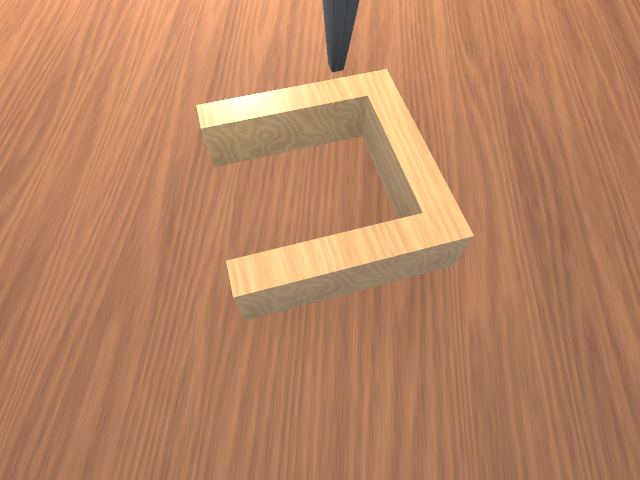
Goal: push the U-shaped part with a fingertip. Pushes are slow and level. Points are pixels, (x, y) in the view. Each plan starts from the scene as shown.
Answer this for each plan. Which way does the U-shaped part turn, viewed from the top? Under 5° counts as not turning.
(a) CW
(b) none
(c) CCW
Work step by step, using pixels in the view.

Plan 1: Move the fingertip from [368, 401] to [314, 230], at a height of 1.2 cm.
Center of mass: [344, 178]
Looking along the push, its line passes 2.1 cm left of the center of mass.
Pushing on the left turns it clockwise.
Answer: a

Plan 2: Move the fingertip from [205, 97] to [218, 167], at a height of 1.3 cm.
Center of mass: [344, 178]
Looking along the push, its line passes 5.6 cm right of the center of mass.
Pushing on the right turns it counterclockwise.
Answer: c

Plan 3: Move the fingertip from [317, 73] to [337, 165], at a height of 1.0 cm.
Center of mass: [344, 178]
Looking along the push, its line passes 0.1 cm right of the center of mass.
That leaves almost no lever to turn it.
Answer: b

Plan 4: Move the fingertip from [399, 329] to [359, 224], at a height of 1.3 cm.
Center of mass: [344, 178]
The line of the push goes through the center of mass.
That leaves almost no lever to turn it.
Answer: b

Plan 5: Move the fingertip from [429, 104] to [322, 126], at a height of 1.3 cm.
Center of mass: [344, 178]
Looking along the push, its line passes 3.6 cm right of the center of mass.
Pushing on the right turns it counterclockwise.
Answer: c
